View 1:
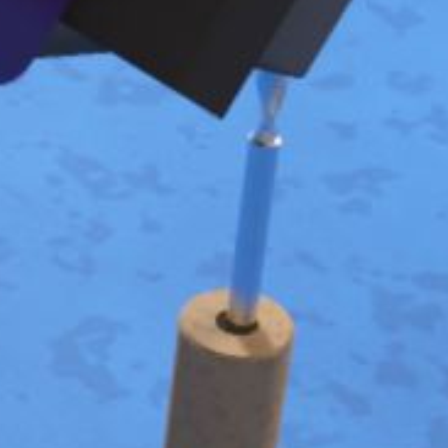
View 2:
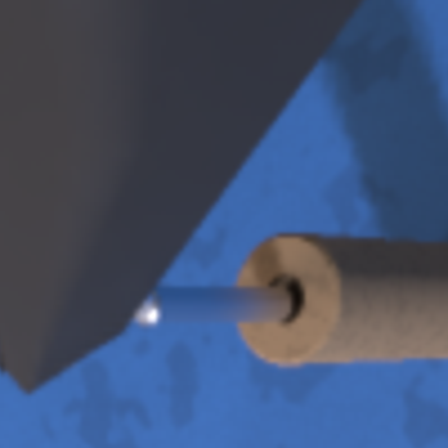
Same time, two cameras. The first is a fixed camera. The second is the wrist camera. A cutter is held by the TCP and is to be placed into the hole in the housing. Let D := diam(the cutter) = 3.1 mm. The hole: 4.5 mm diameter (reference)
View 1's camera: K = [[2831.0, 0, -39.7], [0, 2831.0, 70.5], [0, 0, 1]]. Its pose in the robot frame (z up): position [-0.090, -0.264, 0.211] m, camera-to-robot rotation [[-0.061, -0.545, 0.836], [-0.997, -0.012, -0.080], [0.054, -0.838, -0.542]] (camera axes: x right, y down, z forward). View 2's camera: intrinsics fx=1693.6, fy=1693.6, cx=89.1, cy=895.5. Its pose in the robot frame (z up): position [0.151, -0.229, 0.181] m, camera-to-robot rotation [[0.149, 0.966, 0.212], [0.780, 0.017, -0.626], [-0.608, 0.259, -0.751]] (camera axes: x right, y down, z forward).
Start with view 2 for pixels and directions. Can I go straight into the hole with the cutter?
Yes. It's lined up and straight, so guide it straight in.
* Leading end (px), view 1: (241, 318)
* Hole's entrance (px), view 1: (237, 321)
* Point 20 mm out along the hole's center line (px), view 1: (258, 158)
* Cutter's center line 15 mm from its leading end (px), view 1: (257, 196)
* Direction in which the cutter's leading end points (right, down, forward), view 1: [-0.05, 0.84, 0.54]
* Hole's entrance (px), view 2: (284, 299)
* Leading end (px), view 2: (279, 304)
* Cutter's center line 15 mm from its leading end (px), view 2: (190, 304)
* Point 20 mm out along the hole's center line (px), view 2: (161, 297)
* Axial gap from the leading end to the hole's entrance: 0.2 mm
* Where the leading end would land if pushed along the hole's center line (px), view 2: (280, 304)
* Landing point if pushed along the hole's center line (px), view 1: (241, 319)
